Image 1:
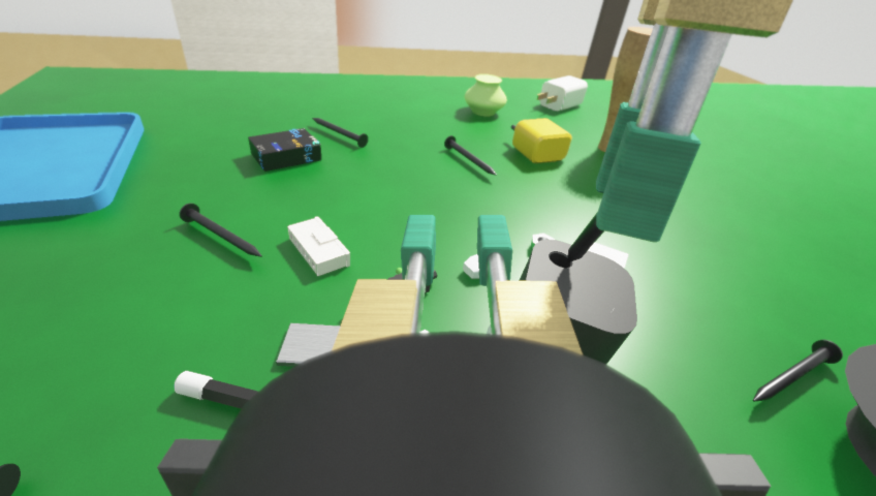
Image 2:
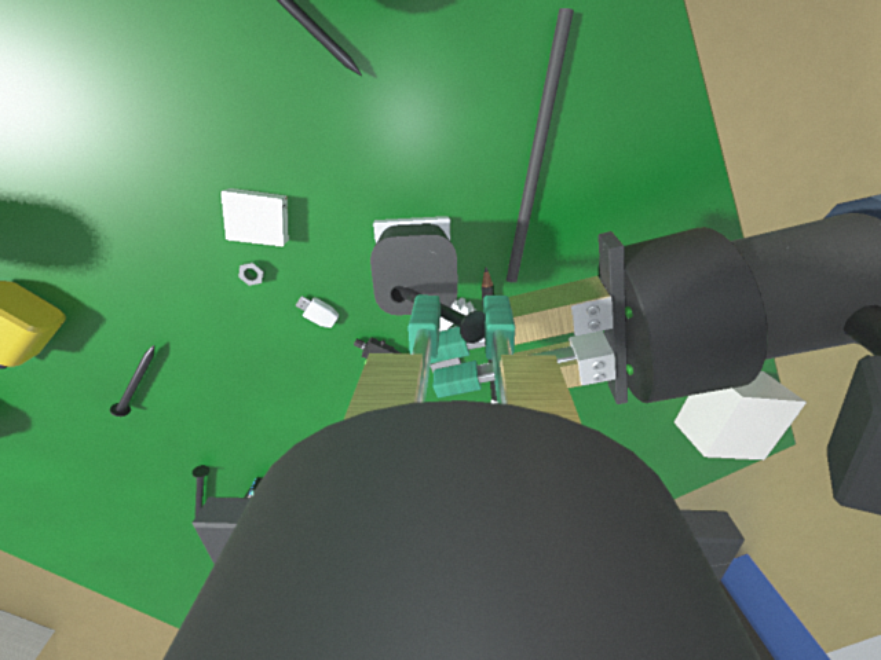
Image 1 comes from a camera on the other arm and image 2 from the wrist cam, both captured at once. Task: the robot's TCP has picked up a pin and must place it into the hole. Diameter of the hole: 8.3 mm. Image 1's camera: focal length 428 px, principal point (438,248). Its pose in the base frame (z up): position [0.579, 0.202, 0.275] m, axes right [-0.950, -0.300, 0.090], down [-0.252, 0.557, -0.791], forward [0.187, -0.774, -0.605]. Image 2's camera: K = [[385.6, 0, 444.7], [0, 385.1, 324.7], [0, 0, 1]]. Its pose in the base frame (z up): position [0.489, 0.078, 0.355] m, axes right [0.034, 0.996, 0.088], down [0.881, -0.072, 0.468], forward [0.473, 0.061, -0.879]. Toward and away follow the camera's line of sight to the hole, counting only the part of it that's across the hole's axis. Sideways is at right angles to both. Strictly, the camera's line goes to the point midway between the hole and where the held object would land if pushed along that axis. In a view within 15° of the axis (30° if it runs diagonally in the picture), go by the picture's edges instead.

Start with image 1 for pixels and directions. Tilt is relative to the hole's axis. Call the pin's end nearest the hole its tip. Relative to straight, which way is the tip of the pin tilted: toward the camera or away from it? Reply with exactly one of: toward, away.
away
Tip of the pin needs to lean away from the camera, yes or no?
No
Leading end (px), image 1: (568,261)
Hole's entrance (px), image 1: (560,259)
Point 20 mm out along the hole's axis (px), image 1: (582,216)
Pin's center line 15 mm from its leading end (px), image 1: (582,243)
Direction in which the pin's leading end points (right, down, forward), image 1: [-0.06, 0.43, 0.90]
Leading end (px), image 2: (399,289)
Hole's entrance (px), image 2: (399,294)
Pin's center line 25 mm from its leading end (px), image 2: (423,301)
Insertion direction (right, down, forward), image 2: [-0.08, -0.36, 0.93]
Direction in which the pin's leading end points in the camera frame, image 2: [-0.51, -0.28, 0.81]
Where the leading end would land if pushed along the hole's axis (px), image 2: (399,289)
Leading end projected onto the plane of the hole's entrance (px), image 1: (567,262)
